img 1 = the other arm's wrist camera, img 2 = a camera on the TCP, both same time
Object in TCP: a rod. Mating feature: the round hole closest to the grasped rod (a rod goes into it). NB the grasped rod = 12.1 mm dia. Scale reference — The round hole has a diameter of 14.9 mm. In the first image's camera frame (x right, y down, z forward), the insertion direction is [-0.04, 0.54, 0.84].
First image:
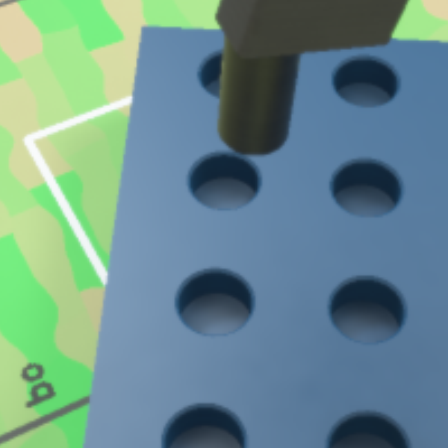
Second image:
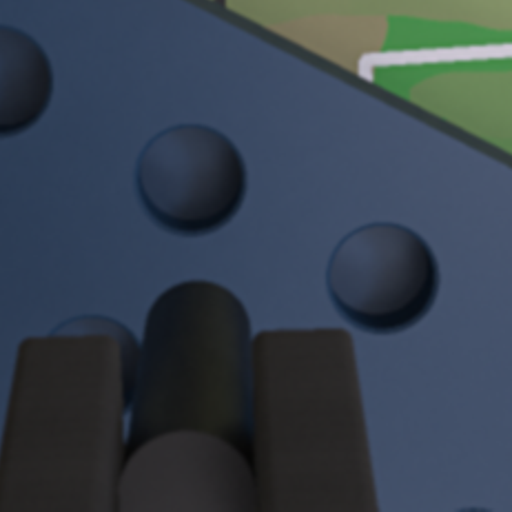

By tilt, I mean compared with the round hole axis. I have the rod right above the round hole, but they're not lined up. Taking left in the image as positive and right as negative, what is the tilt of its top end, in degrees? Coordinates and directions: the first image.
-4°
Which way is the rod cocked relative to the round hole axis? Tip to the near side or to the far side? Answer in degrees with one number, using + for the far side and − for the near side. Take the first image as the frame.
-1
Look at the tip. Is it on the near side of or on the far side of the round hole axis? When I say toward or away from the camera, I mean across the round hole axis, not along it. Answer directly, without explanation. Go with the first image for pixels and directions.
Far side
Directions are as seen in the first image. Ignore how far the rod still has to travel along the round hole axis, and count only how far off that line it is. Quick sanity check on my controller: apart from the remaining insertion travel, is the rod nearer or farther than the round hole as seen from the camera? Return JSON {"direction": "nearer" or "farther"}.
{"direction": "farther"}
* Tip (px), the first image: [253, 128]
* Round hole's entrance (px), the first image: [215, 301]
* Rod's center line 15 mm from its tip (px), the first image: [260, 65]
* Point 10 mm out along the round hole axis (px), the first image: [214, 274]
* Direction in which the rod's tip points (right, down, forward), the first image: [-0.10, 0.55, 0.83]
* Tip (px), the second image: [197, 332]
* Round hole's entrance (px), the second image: [190, 180]
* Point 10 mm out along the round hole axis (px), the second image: [188, 194]
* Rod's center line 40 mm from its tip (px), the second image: [187, 486]
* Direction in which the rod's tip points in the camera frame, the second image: [0.01, -0.13, 0.99]
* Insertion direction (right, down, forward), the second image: [0.00, -0.06, 1.00]
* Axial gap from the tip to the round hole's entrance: 48 mm
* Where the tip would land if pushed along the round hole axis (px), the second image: [202, 238]
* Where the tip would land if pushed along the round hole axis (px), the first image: [249, 280]
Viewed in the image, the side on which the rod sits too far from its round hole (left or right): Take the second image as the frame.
Right
